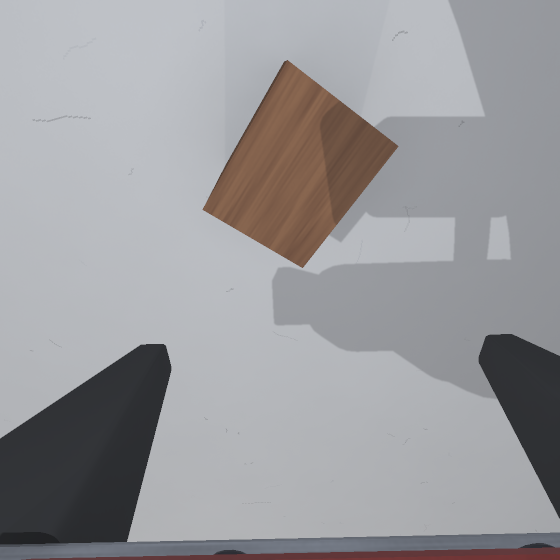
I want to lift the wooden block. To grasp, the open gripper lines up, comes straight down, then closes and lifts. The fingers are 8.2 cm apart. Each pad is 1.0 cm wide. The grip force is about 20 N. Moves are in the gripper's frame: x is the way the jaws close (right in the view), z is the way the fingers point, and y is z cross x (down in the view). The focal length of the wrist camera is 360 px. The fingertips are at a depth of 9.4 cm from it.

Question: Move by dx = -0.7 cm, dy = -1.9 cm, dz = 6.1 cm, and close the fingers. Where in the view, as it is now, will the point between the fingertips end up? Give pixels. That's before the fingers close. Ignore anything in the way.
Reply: (288, 204)

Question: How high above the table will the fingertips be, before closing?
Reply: 2.8 cm

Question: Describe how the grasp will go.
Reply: It's held firmly, and lifts cleanly.

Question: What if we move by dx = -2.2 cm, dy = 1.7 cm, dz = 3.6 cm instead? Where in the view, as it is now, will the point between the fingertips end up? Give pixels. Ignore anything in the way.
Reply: (254, 321)

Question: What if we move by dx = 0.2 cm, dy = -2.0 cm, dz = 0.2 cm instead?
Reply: (336, 283)
